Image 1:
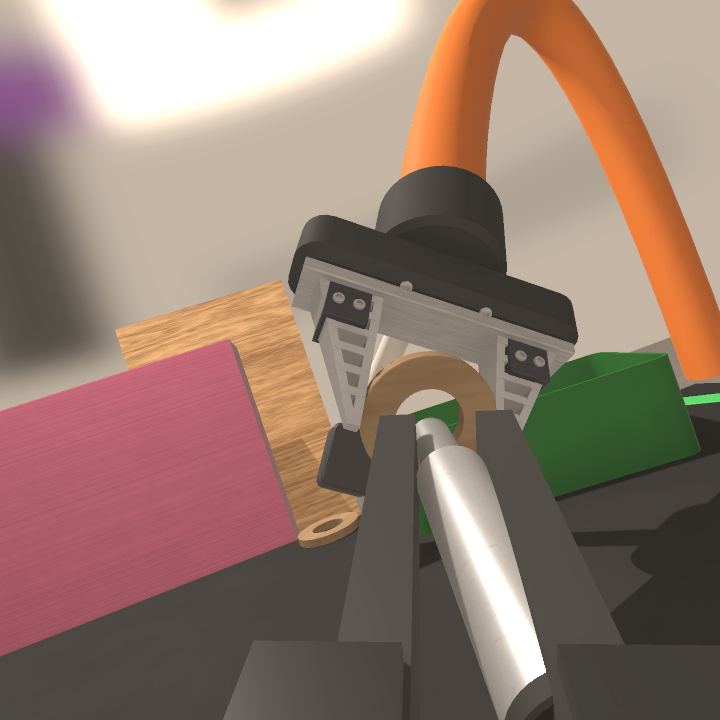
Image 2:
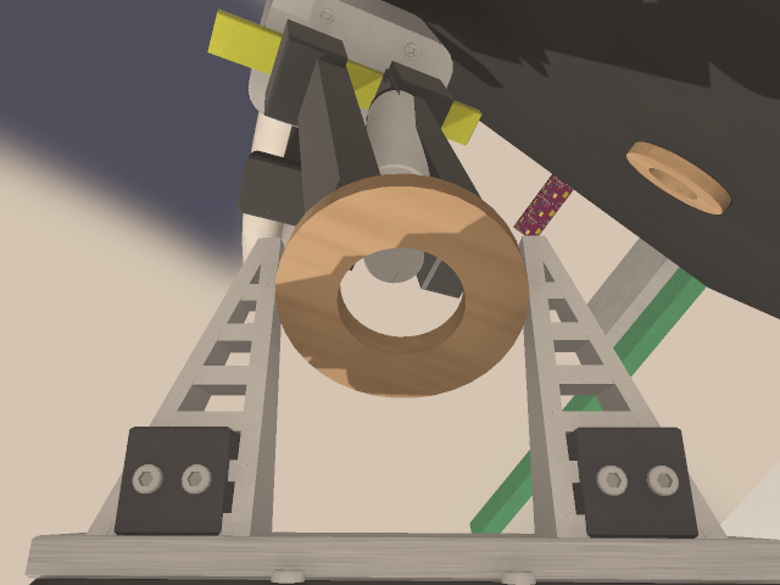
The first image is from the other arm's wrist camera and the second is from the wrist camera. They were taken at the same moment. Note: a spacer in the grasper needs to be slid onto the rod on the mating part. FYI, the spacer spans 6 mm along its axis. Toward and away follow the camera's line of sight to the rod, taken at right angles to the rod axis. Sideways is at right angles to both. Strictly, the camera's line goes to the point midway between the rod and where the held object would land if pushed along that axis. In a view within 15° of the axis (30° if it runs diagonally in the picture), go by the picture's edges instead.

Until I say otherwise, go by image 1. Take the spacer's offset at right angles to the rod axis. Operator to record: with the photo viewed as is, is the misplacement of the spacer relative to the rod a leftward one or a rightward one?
Rightward
